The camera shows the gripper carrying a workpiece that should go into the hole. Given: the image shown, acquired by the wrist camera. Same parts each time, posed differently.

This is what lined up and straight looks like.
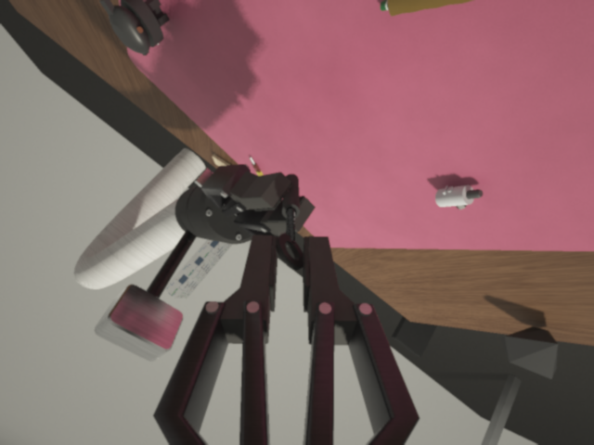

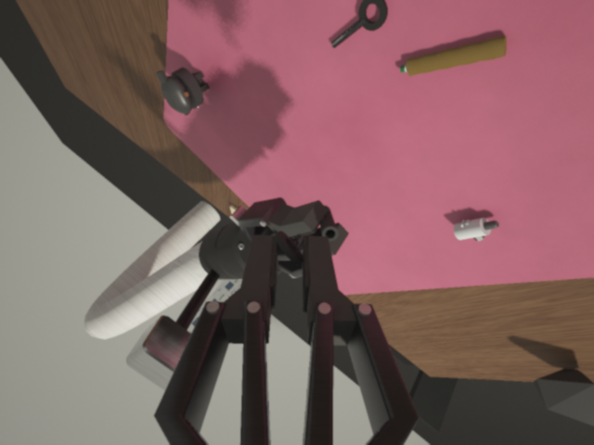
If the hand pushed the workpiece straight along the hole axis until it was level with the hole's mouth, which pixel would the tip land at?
[298, 231]
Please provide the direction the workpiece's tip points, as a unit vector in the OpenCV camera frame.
[0.14, -0.10, 0.98]

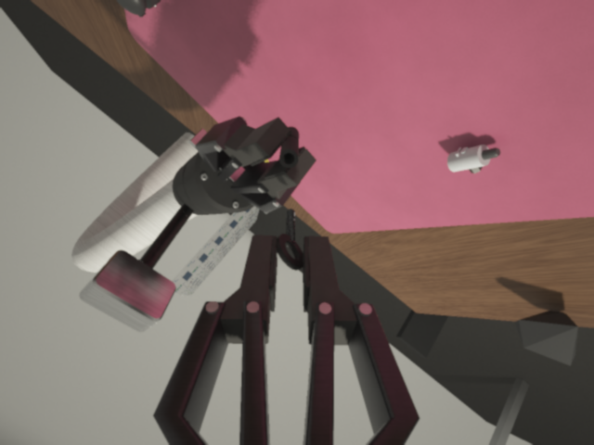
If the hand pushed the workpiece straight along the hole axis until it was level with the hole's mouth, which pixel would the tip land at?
[291, 209]
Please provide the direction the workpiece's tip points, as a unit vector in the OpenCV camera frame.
[0.00, -0.58, 0.82]
